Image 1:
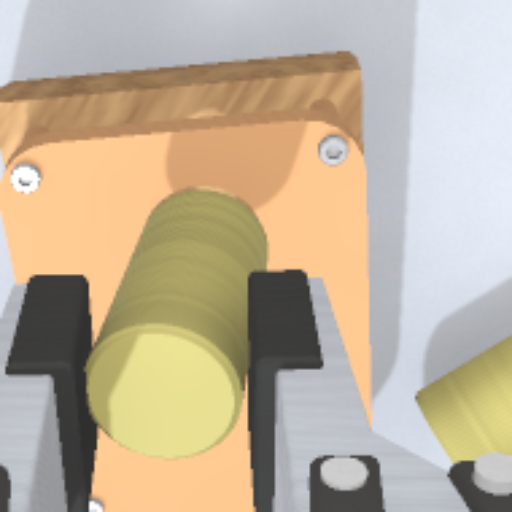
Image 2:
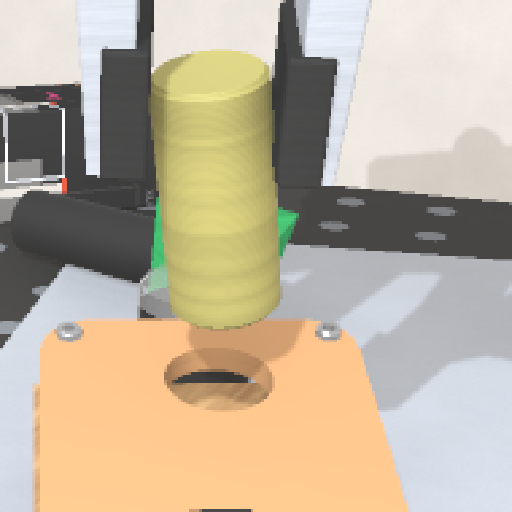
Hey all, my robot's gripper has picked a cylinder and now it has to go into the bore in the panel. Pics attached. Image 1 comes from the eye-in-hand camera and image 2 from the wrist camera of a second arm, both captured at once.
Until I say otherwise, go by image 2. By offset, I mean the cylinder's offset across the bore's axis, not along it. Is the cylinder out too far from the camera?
Yes
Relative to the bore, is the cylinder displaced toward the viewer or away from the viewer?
Away from the viewer
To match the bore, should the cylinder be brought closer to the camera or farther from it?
Closer
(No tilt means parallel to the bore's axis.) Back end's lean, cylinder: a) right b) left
b
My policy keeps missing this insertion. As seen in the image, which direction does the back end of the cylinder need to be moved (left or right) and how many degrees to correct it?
Right, 8.1 degrees
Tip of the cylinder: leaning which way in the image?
Right
